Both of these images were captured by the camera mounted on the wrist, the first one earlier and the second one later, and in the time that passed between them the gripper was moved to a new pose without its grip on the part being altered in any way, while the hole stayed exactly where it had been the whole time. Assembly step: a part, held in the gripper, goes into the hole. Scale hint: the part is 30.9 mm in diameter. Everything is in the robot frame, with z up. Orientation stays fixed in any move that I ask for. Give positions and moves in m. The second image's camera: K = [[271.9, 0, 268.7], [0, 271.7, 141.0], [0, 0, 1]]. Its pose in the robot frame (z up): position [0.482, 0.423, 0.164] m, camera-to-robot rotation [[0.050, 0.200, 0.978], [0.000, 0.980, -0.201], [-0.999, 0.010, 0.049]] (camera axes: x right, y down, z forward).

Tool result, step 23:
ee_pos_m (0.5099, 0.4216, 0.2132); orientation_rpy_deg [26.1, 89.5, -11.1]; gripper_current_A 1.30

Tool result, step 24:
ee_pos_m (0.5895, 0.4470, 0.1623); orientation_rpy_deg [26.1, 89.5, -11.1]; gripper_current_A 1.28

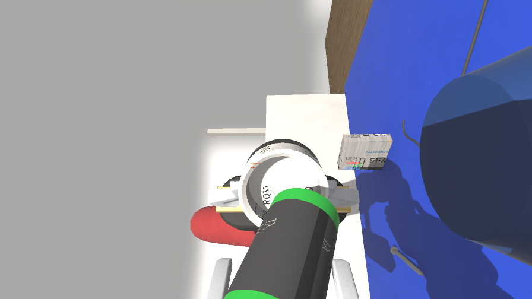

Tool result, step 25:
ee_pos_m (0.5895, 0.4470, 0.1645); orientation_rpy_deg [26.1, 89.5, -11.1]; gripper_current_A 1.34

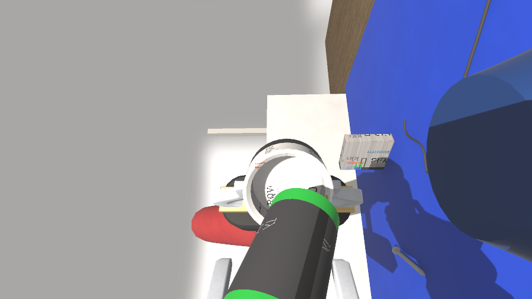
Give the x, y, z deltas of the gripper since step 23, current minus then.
(0.0796, 0.0254, -0.0487)
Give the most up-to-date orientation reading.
[26.1, 89.5, -11.1]
